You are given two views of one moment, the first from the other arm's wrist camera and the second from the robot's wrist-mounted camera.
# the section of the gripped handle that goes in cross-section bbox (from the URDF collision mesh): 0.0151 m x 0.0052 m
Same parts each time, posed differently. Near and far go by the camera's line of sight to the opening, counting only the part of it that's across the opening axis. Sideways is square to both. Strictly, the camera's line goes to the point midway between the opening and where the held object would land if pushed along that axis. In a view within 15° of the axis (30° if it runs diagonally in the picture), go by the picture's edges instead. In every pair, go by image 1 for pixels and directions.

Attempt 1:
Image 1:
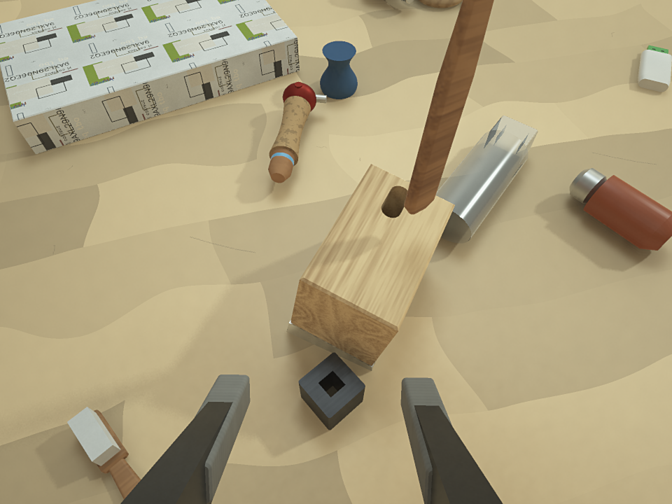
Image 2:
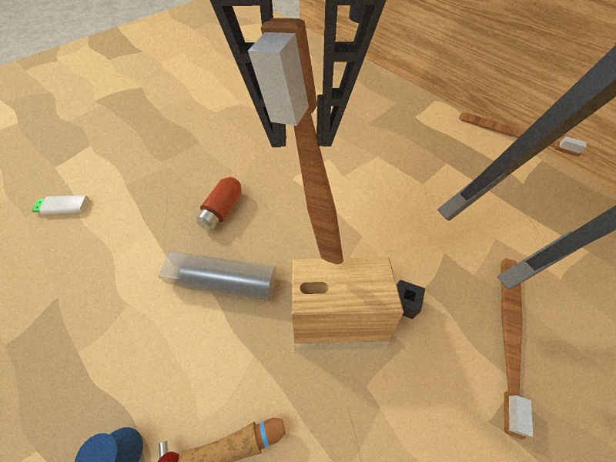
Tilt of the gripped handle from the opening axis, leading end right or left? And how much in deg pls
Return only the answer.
right, 9 deg
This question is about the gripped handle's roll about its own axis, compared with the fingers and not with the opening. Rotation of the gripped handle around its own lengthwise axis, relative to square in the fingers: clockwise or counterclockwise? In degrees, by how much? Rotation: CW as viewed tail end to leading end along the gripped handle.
clockwise, 26 deg
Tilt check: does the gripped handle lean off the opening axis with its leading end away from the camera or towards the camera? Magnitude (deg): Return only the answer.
towards, 10 deg
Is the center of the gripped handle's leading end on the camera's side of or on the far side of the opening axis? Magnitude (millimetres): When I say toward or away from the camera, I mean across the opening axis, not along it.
camera's side, 12.0 mm
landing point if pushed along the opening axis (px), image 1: (405, 230)
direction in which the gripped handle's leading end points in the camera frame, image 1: [-0.09, 0.67, 0.73]

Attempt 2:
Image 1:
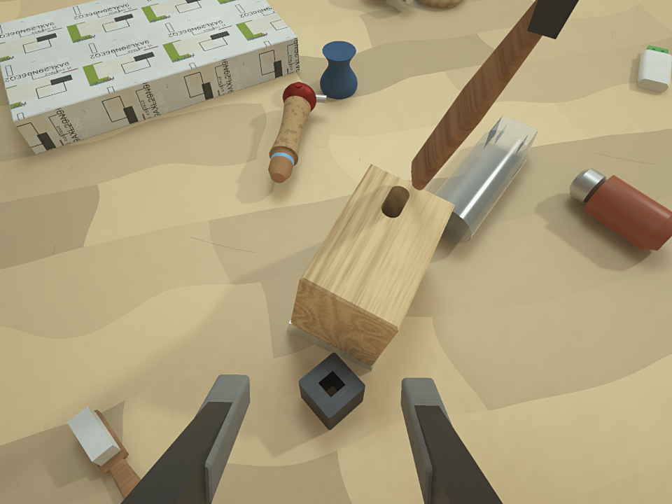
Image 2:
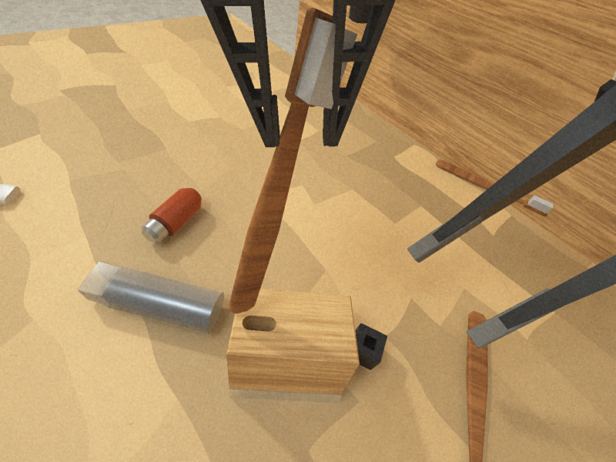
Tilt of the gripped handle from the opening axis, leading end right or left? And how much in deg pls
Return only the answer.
left, 7 deg
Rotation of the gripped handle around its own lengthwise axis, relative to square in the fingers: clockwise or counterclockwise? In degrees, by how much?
counterclockwise, 30 deg
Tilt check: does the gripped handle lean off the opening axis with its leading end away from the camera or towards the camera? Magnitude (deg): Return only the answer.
away, 10 deg
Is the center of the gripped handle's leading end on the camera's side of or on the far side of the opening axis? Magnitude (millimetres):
far side, 10.6 mm
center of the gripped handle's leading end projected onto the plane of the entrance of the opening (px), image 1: (410, 188)
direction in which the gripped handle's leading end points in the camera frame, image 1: [-0.19, 0.30, 0.93]
